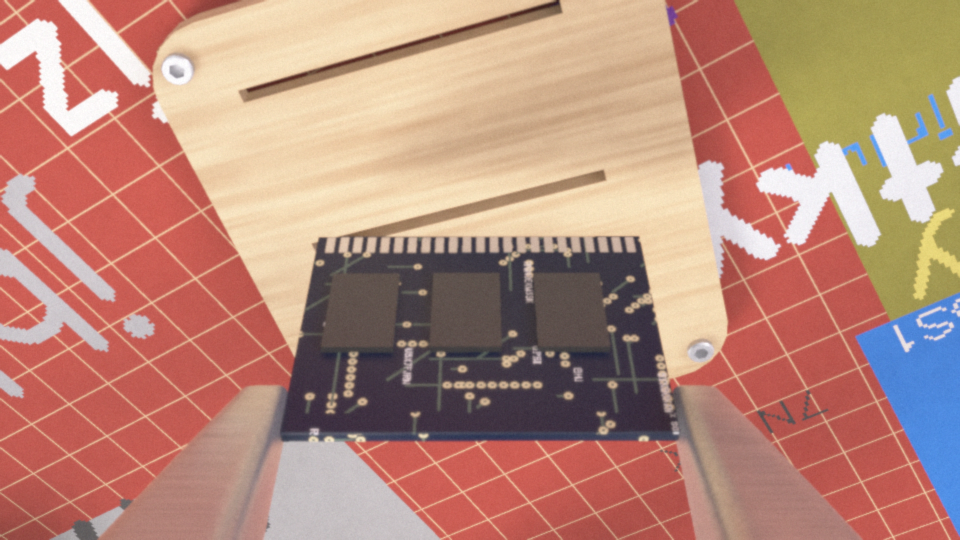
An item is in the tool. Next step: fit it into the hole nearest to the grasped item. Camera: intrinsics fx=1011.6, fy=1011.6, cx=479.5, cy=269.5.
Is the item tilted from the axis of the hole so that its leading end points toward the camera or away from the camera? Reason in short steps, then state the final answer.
Leading end at (479, 239)
30 mm back along its center line: (479, 384)
If it were straight, that would be at (479, 375)
The difference has a component of 9.2 px away from the camera
At about 5.92 px/mm, that's 9.2 / 5.92 = 1.6 mm
Its tail end leans asin(1.6 / 30) = 3° that way, so its leading end points toward the camera
Answer: Toward
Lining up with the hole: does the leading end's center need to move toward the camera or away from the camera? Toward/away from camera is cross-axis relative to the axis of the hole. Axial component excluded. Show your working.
Leading end at (479, 239), hole at (455, 212)
Gap along the axis ≈ 9.8 mm
Pushed straight in, it lands at (479, 204)
Its miss has a component of 8.5 px toward the camera
Scale that way ≈ 5.36 px/mm
Offset = 8.5 / 5.36 = 1.6 mm
Answer: Away
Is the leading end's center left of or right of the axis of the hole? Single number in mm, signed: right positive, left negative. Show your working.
Leading end at (479, 239), hole at (455, 212)
Gap along the axis ≈ 9.8 mm
Pushed straight in, it lands at (479, 204)
Its miss has a component of 23.2 px right
Scale that way ≈ 6.36 px/mm
Offset = 23.2 / 6.36 = 3.6 mm
Answer: 3.6
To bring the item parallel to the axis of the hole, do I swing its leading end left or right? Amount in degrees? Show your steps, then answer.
Leading end at (479, 239)
30 mm back along its center line: (479, 384)
If it were straight, that would be at (479, 375)
The difference has a component of 0.7 px right
At about 7.96 px/mm, that's 0.7 / 7.96 = 0.1 mm
Its tail end leans asin(0.1 / 30) = 0° that way
Answer: 0°
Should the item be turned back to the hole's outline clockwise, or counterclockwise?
counterclockwise
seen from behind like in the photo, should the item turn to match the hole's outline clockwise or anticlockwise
anticlockwise
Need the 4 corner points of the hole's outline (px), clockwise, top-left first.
(311, 243), (603, 169), (606, 180), (316, 253)
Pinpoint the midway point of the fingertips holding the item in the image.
(479, 400)
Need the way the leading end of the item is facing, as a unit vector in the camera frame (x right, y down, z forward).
[0.00, -0.63, 0.78]
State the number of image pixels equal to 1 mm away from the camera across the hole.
5.3
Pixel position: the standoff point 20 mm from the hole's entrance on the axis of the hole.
(453, 289)
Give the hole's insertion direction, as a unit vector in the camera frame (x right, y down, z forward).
[0.00, -0.59, 0.81]
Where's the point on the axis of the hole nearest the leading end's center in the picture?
(454, 248)
